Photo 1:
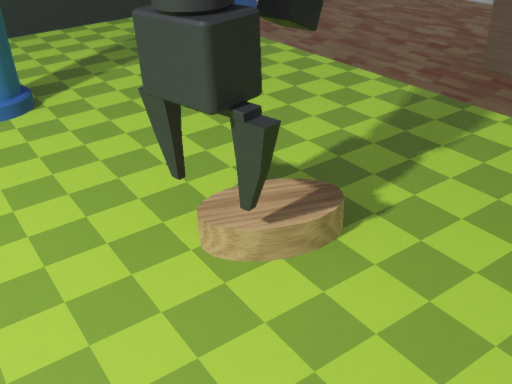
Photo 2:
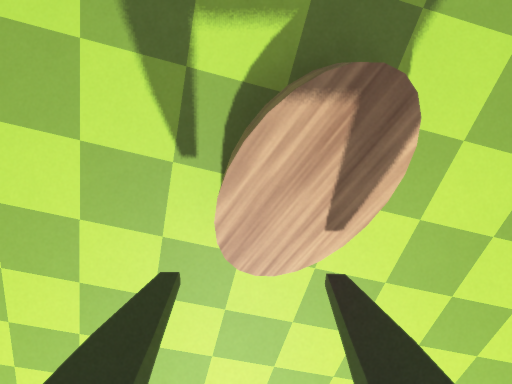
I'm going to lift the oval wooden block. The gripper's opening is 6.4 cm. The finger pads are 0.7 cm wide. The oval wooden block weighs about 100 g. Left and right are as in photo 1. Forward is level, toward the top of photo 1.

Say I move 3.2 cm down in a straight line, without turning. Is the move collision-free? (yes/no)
no
